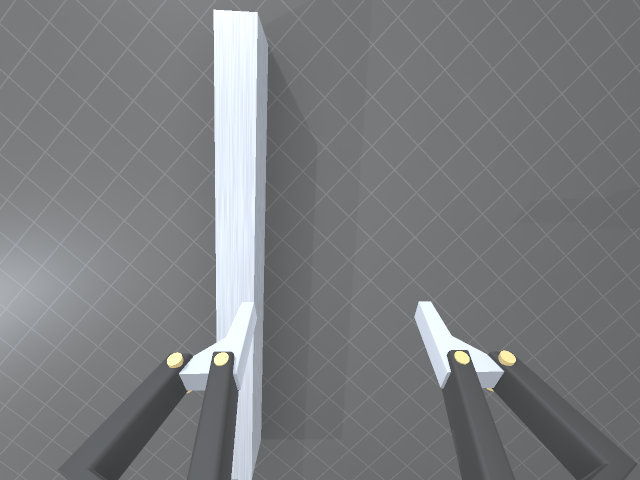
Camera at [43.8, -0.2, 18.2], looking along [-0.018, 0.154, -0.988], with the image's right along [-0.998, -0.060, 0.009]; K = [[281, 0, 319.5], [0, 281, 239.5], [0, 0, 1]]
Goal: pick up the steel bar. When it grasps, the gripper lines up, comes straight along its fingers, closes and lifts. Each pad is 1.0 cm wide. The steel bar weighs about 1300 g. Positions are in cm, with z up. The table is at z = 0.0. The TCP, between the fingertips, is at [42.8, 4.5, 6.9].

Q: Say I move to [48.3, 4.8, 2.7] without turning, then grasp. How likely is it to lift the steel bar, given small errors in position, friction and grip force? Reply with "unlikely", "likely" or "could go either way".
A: could go either way

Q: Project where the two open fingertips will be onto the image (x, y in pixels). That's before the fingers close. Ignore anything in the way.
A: [173, 280] and [293, 279]

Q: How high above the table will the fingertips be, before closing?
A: 2.7 cm
